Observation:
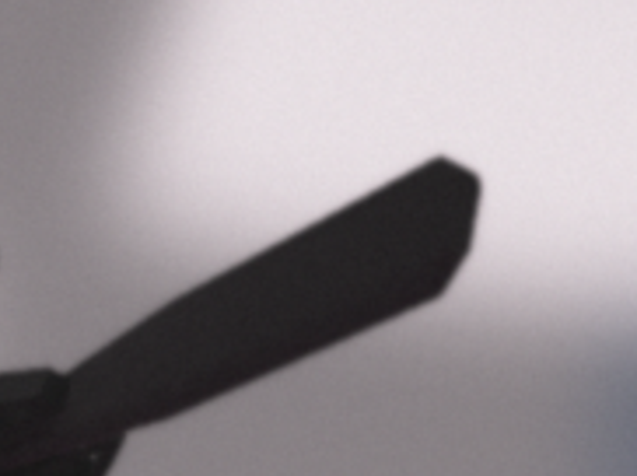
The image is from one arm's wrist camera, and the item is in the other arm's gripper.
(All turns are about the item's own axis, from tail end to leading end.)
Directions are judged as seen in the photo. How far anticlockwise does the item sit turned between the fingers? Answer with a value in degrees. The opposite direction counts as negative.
7
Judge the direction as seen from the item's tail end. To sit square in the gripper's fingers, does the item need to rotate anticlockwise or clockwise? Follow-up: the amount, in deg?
Anticlockwise, 7°
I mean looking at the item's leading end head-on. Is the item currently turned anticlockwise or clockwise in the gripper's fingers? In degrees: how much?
Anticlockwise, 7°
